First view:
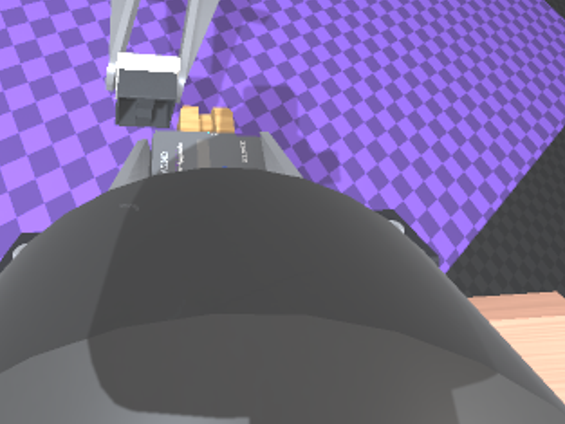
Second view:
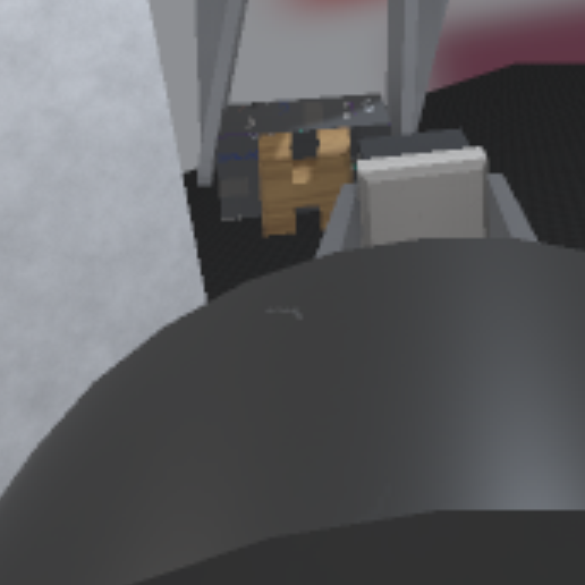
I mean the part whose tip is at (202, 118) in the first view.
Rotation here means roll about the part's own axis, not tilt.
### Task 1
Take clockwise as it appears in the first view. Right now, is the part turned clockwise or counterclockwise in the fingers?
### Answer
clockwise
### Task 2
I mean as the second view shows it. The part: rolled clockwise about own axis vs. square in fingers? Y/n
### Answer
no
